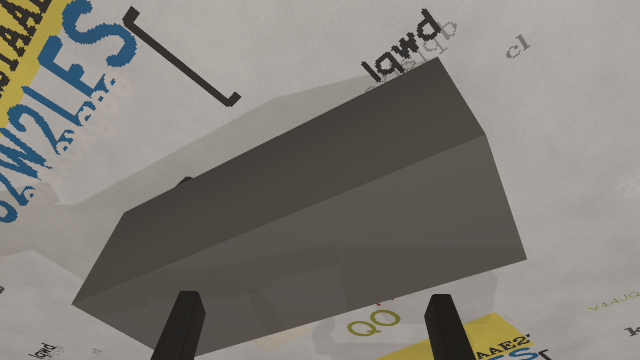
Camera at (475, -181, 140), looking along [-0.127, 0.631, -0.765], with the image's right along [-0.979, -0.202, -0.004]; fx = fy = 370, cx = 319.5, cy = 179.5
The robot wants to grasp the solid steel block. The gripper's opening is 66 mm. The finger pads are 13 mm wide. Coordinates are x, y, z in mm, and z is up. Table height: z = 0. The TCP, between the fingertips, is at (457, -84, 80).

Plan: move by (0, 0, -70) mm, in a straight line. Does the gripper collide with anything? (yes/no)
yes

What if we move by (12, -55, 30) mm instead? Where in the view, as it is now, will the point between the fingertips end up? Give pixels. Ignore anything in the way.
(306, 274)

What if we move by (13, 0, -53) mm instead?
(286, 180)

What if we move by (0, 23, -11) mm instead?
(303, 311)
